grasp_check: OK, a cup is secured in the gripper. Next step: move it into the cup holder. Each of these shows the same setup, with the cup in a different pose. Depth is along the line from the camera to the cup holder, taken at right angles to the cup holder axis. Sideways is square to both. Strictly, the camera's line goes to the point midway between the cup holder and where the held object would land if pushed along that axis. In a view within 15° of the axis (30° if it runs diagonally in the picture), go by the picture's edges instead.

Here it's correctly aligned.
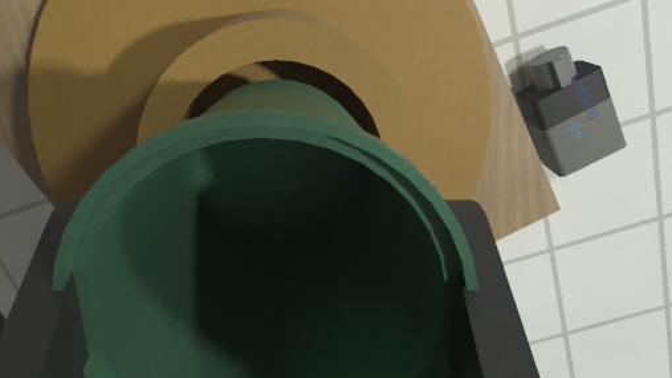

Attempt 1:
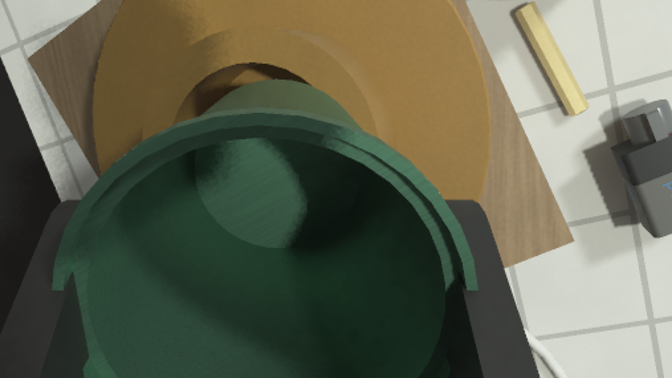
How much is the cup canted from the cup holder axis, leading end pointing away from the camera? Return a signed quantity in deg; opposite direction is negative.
10
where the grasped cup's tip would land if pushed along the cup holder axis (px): (295, 159)

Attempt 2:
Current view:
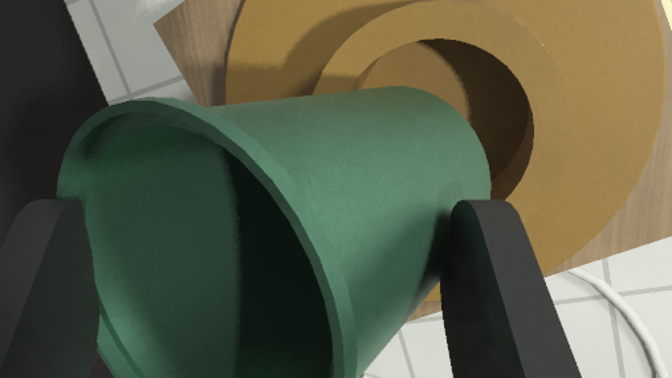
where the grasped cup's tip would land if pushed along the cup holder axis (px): (412, 150)

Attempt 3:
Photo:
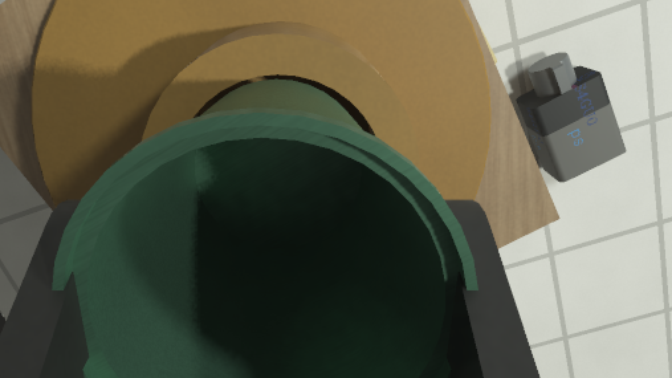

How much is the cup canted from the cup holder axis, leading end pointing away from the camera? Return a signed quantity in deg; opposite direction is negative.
0
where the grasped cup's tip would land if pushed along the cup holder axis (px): (278, 170)

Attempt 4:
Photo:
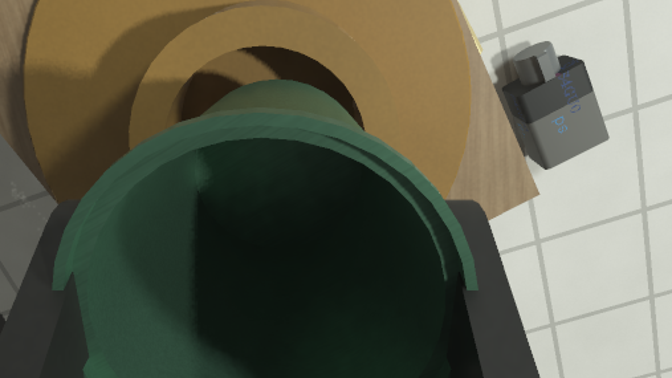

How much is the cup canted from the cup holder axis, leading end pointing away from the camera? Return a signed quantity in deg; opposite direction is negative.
0
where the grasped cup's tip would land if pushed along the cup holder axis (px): (278, 160)

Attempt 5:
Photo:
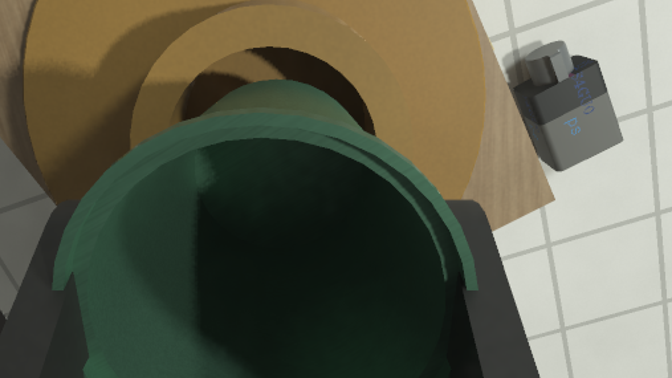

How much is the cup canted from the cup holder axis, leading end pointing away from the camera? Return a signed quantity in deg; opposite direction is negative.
0
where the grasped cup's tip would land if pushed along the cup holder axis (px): (278, 168)

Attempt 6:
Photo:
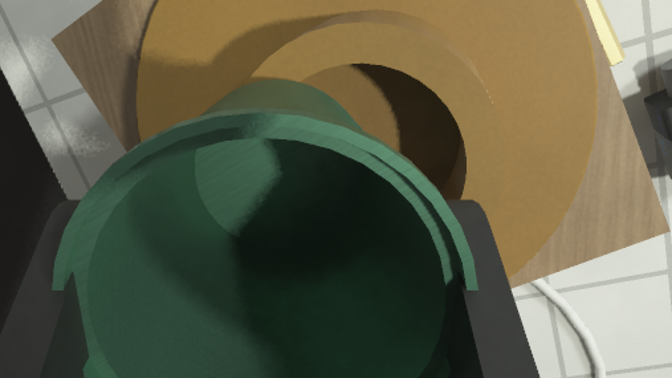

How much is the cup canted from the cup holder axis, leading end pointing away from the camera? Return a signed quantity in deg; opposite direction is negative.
6
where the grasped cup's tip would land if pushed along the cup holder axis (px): (282, 164)
